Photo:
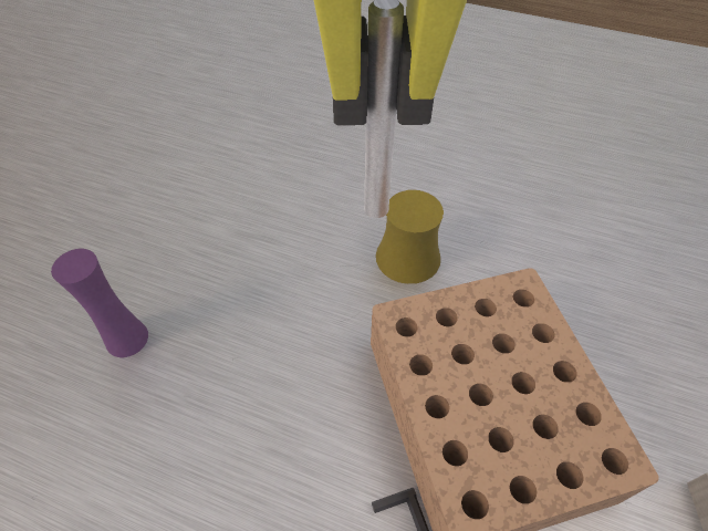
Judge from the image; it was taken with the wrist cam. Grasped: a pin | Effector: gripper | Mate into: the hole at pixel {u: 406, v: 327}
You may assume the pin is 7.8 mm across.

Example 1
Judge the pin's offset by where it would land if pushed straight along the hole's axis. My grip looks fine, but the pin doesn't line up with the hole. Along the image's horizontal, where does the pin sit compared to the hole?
To the left of it.
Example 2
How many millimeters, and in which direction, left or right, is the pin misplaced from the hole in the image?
15.3 mm, left
